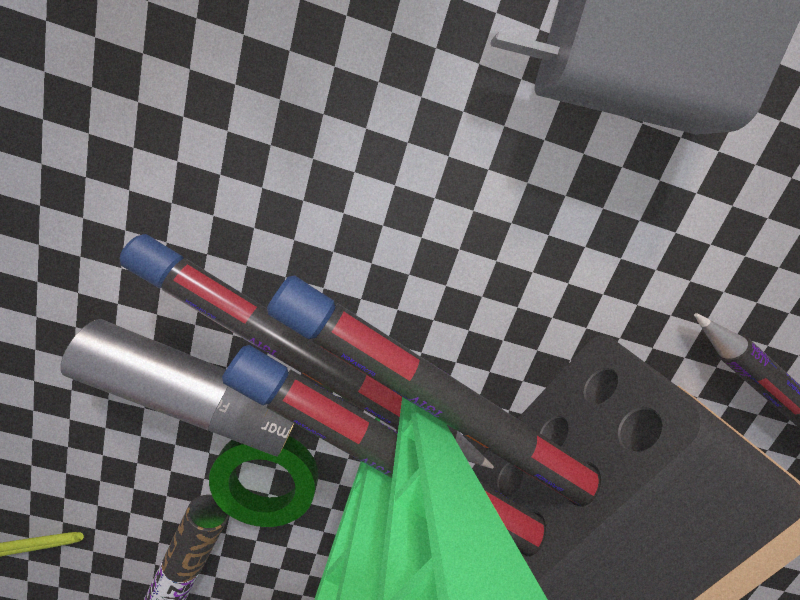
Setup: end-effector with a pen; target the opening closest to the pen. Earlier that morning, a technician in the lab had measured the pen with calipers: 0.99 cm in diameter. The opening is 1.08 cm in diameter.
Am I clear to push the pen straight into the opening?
Yes. It's lined up and straight, so slide it straight in.

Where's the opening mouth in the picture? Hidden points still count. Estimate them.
x=509, y=478

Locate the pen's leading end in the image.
x=492, y=467

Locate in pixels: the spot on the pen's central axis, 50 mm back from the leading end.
x=355, y=384

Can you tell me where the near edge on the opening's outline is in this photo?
x=519, y=483

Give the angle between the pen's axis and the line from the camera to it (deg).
57 deg

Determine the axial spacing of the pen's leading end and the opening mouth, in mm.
7.1 mm

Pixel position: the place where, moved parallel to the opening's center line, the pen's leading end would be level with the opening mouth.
x=510, y=477

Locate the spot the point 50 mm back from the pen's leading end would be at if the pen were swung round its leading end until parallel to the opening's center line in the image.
x=355, y=384
